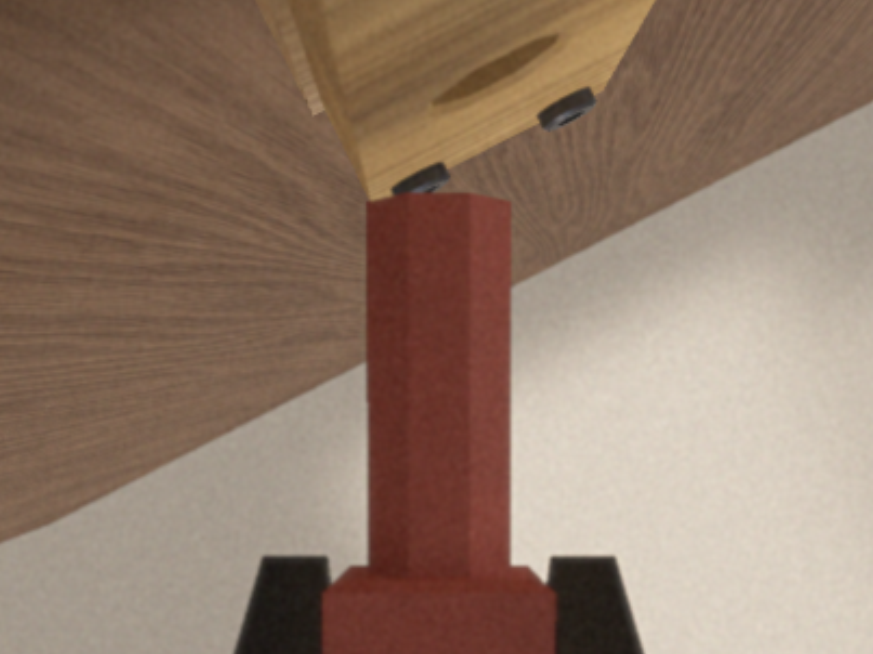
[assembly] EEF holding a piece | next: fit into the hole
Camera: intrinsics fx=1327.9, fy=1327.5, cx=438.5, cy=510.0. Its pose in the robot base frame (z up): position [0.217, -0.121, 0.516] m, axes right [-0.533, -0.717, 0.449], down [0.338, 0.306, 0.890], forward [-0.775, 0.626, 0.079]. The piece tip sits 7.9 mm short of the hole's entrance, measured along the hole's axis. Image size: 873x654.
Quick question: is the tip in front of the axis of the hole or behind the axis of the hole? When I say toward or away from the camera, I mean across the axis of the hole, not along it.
In front

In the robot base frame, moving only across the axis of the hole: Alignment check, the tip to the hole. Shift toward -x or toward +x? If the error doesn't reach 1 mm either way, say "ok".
-x

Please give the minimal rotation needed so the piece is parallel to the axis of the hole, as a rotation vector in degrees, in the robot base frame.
[19, -19, 0]

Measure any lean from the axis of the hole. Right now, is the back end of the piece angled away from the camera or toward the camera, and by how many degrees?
Toward the camera, 7 degrees

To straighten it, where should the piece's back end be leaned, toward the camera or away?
It should be leaned away from the camera.

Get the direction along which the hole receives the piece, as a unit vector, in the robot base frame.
[0.00, 0.00, -1.00]
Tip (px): [439, 207]
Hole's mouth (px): [499, 75]
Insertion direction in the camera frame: [-0.45, -0.89, -0.08]
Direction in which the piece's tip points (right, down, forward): [0.00, -1.00, -0.03]
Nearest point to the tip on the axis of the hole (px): [540, 161]
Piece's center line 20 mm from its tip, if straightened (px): [546, 424]
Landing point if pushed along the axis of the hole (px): [395, 120]
